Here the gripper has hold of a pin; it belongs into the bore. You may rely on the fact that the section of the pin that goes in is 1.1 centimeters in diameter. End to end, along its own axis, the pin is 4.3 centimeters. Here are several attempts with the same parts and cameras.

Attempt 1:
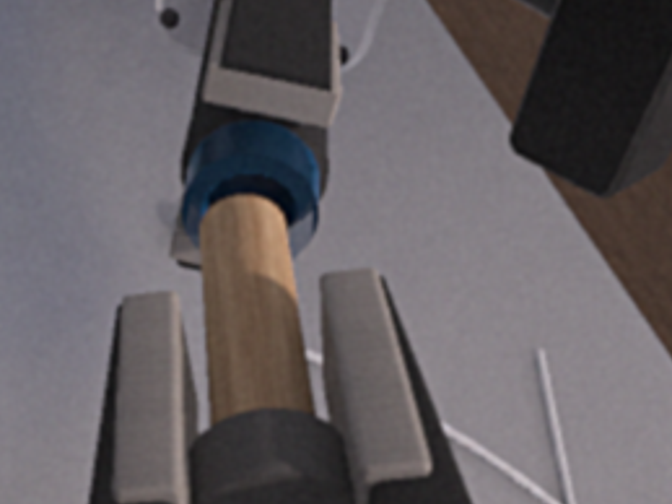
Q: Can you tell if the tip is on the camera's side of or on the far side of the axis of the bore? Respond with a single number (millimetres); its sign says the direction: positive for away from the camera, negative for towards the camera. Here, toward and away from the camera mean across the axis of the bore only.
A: -6
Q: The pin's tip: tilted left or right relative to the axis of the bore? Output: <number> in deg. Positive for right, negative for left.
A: -8
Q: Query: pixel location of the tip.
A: (241, 230)
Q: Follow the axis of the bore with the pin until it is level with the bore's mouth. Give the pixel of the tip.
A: (247, 180)

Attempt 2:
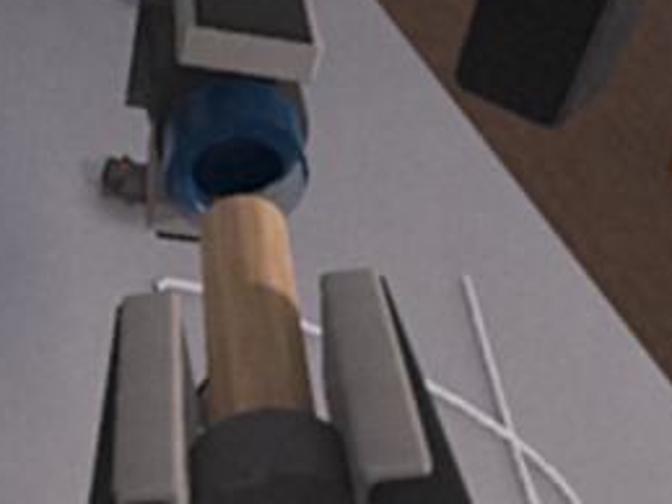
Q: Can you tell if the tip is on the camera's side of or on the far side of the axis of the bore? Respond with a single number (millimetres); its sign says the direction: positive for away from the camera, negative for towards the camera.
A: 0
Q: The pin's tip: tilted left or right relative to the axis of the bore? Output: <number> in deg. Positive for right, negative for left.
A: 0
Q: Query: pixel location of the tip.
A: (241, 230)
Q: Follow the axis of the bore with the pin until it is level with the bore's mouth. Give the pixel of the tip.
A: (236, 180)
